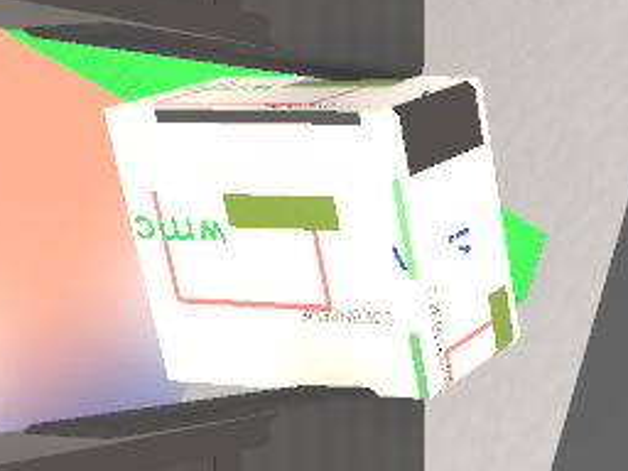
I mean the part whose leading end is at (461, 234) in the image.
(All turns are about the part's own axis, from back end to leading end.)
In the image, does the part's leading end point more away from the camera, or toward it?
Toward
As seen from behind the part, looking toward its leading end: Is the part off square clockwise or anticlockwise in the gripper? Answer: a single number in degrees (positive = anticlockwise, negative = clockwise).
-18
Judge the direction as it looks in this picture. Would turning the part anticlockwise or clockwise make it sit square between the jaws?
Clockwise
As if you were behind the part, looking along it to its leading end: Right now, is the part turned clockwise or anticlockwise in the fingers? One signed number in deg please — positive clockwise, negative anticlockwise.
18
